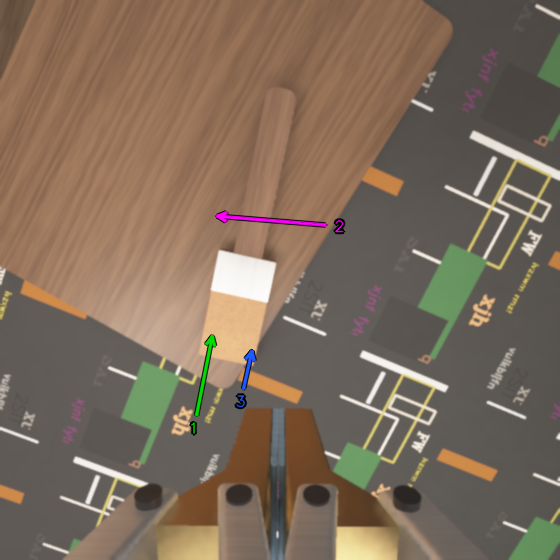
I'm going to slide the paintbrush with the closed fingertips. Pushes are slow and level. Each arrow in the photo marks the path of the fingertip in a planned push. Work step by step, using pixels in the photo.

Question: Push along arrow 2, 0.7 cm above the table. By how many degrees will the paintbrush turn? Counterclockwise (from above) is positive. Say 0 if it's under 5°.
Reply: Center of mass: (249, 252)
Path: (325, 225) to (217, 216)
Looking along the push, its line passes 2.1 cm right of the center of mass.
Pushing on the right turns it counterclockwise.
Answer: 30
